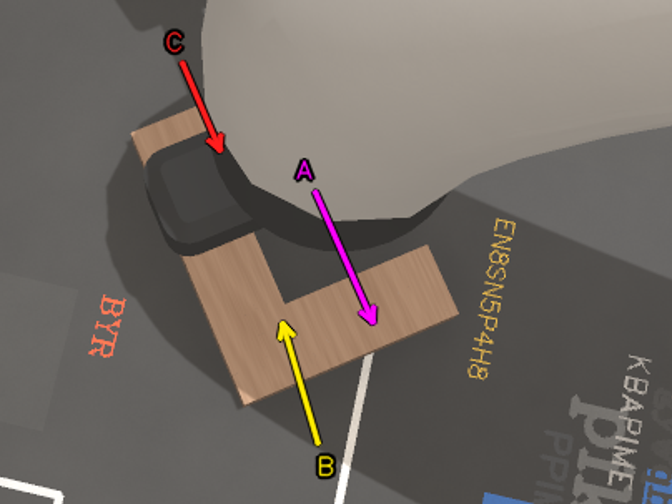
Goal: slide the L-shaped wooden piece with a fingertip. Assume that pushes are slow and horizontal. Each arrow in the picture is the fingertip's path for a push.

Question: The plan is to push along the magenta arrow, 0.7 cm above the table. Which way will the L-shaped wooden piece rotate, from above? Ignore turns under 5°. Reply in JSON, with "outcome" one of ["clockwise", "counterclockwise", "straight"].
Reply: {"outcome": "clockwise"}
